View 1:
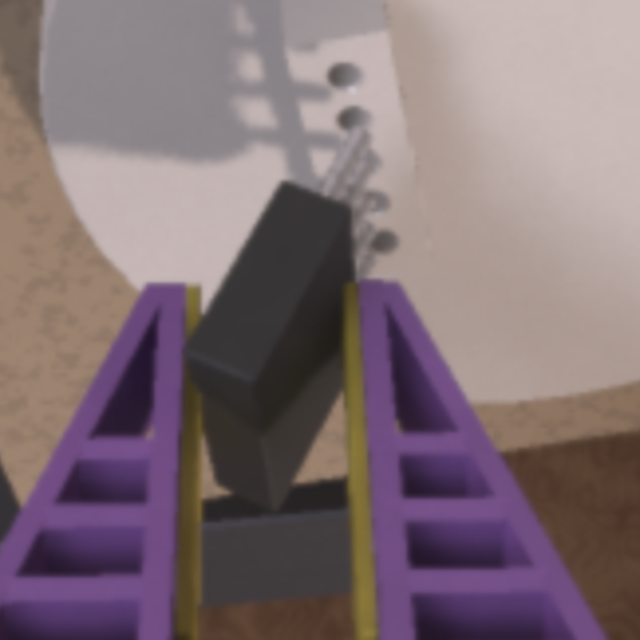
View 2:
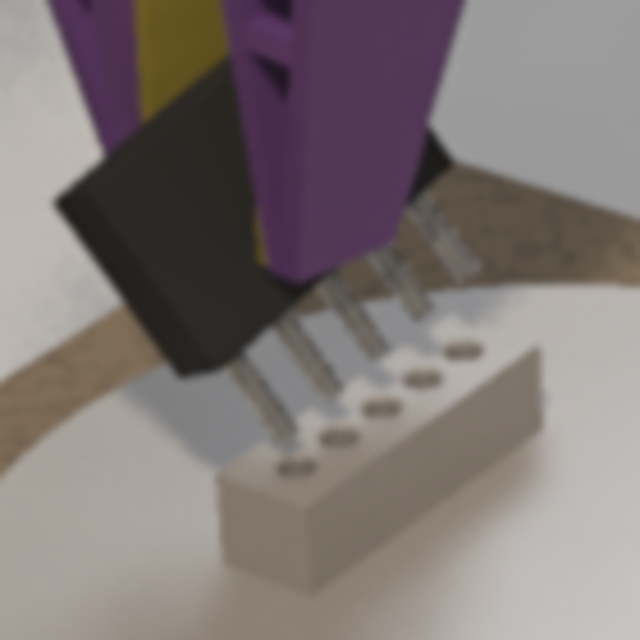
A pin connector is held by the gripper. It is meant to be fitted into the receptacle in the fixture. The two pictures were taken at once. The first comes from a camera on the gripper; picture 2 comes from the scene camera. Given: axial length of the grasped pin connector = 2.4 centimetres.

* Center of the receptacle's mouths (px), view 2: (381, 407)
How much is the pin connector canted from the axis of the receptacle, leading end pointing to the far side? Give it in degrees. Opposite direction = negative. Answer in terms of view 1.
-14
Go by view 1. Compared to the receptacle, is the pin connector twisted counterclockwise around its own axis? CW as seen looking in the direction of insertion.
No
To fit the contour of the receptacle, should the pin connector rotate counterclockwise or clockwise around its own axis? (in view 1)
Counterclockwise
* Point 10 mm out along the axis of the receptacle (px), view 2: (375, 291)
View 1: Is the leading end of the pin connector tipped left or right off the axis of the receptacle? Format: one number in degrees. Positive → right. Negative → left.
31
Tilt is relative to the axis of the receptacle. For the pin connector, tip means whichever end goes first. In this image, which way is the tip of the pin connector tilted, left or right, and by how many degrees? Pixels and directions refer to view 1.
Right, 31 degrees
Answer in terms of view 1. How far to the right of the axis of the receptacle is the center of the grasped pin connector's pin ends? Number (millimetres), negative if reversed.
0
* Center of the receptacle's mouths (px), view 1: (363, 163)
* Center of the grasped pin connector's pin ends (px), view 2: (379, 354)
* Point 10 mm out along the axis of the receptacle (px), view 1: (372, 246)
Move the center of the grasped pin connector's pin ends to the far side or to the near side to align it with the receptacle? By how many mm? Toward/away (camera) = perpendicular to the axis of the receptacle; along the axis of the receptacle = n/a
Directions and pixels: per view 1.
0 mm
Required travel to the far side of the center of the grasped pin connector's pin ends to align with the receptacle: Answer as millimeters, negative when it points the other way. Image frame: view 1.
0
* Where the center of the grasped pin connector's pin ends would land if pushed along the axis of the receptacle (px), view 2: (382, 405)
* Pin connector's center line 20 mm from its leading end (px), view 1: (257, 391)
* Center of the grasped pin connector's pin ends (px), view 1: (365, 197)
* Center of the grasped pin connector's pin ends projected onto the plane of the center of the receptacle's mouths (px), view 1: (361, 161)
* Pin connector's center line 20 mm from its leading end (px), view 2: (227, 140)
